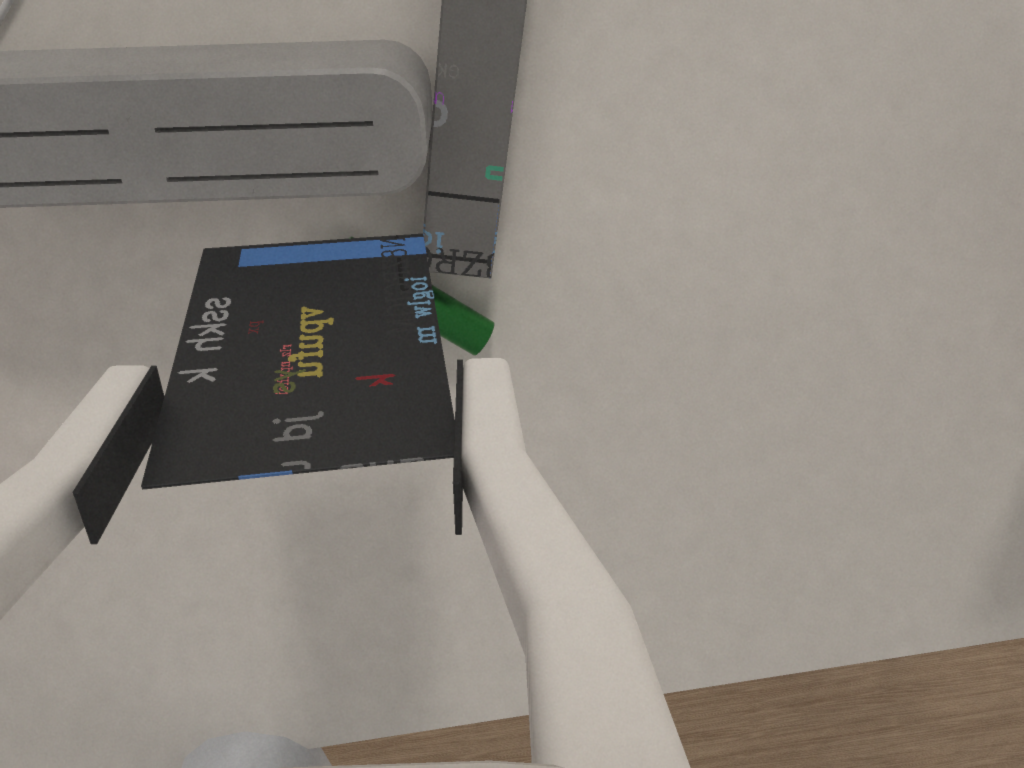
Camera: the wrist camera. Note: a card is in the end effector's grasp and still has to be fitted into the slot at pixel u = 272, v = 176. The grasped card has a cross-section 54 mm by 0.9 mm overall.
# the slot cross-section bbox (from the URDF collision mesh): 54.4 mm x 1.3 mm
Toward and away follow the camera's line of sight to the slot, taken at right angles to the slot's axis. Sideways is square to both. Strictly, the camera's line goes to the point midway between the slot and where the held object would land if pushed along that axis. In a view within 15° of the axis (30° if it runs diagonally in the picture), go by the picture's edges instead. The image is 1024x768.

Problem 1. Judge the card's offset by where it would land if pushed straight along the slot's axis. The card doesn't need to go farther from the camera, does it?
No, it doesn't.
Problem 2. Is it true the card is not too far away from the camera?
No
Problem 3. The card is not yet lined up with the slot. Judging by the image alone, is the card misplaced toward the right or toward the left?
Toward the right
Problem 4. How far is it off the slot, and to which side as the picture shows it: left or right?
16.4 mm to the right
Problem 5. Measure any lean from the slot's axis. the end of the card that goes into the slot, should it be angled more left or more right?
right
